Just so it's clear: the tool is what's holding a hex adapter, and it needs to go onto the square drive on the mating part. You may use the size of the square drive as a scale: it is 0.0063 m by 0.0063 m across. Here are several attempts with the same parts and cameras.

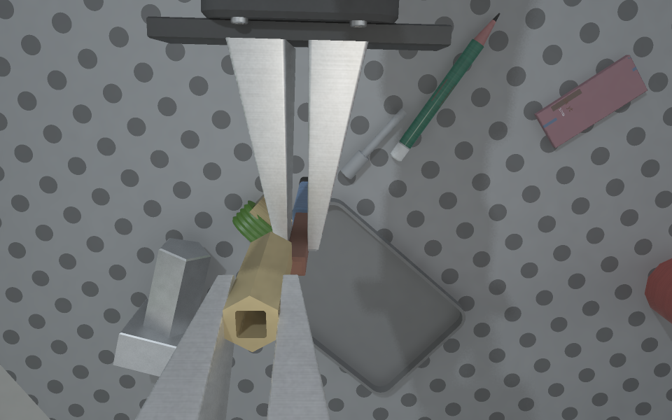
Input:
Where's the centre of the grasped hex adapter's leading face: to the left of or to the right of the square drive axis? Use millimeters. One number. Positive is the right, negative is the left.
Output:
-7.9
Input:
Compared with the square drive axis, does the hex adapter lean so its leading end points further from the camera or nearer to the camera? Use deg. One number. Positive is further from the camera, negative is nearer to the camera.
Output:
3
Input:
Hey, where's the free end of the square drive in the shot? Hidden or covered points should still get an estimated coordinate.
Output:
(294, 267)
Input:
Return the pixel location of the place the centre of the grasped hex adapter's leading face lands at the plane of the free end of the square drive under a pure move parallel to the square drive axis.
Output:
(273, 248)
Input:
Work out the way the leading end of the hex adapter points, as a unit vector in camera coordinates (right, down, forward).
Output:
[-0.01, -0.29, 0.96]
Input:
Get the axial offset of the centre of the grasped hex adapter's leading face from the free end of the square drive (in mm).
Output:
3.2

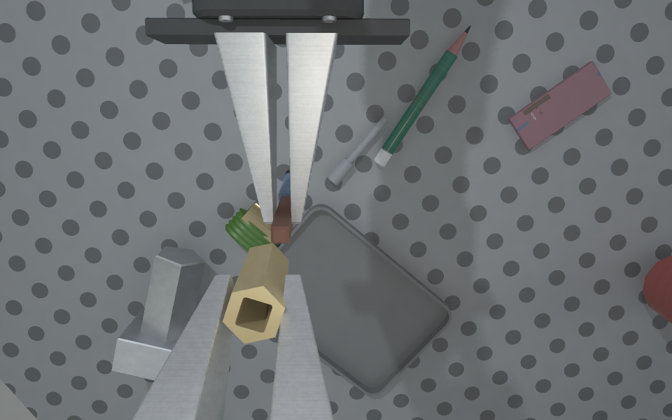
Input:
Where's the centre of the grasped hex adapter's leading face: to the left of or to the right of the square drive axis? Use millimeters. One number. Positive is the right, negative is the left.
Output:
-1.7
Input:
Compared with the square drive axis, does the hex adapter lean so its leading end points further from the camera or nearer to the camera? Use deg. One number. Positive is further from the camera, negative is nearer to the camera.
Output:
8
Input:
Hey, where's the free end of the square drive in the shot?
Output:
(279, 236)
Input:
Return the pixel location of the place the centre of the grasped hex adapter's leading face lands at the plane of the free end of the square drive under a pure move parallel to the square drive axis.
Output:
(274, 235)
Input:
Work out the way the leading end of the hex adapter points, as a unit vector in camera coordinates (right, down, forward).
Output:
[-0.07, -0.16, 0.98]
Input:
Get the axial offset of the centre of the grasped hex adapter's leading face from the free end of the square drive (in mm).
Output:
25.3

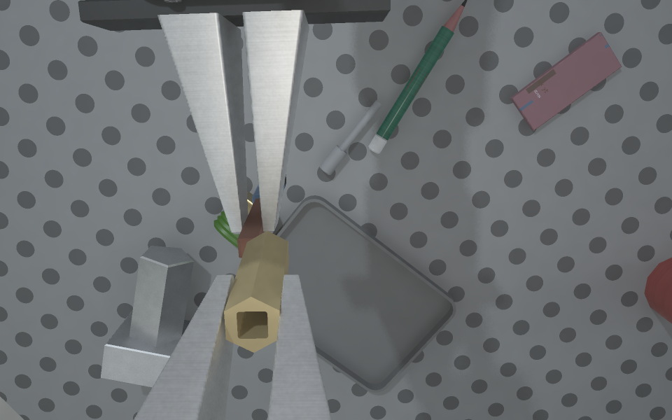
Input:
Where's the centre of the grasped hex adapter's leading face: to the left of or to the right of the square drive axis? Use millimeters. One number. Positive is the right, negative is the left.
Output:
5.9
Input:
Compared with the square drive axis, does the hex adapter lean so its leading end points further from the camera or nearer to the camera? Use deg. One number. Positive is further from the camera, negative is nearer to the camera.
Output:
2
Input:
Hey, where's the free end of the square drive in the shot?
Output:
(248, 249)
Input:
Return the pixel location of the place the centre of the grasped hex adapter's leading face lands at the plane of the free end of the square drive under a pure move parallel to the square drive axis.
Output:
(268, 250)
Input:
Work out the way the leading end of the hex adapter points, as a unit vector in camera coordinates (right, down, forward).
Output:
[-0.04, -0.30, 0.95]
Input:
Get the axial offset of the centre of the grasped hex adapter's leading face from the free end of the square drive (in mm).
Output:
1.1
